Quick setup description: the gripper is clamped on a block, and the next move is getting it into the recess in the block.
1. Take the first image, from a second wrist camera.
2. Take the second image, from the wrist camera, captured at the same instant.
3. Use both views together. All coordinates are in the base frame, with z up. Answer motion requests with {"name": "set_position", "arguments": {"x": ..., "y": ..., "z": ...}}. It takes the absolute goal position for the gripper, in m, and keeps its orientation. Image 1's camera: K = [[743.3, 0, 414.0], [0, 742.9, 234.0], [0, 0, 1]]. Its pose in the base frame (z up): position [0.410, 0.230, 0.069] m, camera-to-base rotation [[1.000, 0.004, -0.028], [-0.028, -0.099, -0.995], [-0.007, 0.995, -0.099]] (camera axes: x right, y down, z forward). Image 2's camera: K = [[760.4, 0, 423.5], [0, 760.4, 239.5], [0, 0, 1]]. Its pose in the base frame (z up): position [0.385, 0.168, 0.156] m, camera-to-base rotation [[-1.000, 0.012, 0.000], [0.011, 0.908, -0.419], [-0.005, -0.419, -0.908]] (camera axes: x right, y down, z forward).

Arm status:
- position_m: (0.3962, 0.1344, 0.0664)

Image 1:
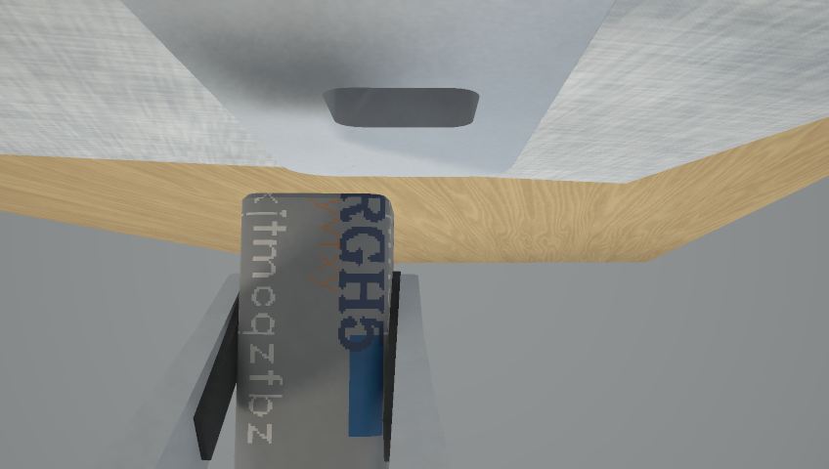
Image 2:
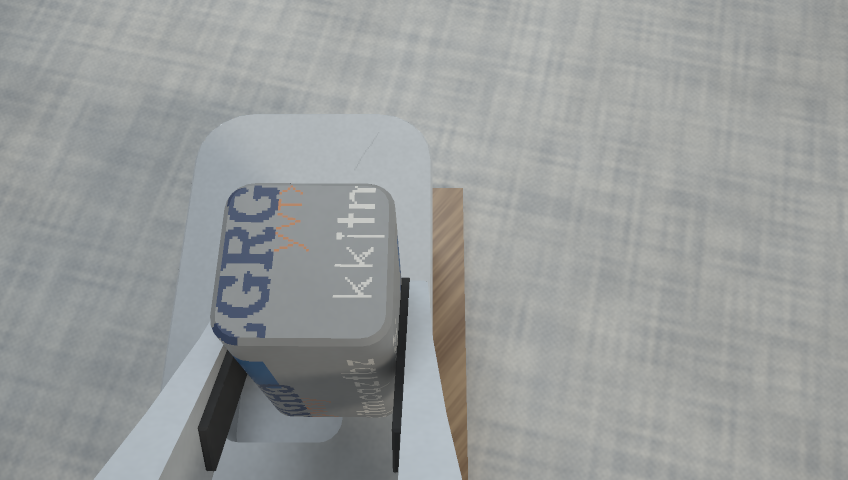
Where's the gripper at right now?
(0.3962, 0.1344, 0.0664)
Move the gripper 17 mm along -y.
{"name": "set_position", "arguments": {"x": 0.3962, "y": 0.1174, "z": 0.0664}}
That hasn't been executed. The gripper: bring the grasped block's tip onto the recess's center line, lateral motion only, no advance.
{"name": "set_position", "arguments": {"x": 0.4060, "y": 0.1348, "z": 0.0664}}
